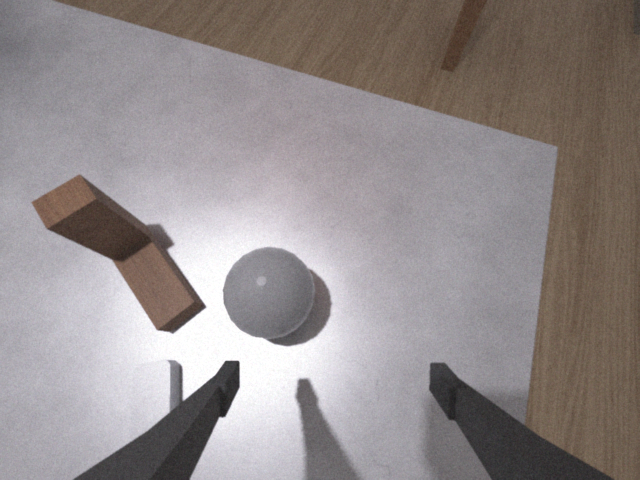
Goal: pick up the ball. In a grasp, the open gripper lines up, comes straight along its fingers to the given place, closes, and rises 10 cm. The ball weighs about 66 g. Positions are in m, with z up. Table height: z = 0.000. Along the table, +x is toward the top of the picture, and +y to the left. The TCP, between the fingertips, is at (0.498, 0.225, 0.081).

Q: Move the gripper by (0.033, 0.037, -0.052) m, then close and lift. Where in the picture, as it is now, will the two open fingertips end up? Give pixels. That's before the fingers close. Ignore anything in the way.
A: (208, 313) and (337, 314)

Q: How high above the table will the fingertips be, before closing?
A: 0.029 m

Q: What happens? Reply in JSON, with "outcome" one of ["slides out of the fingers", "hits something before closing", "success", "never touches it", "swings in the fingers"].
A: {"outcome": "success"}
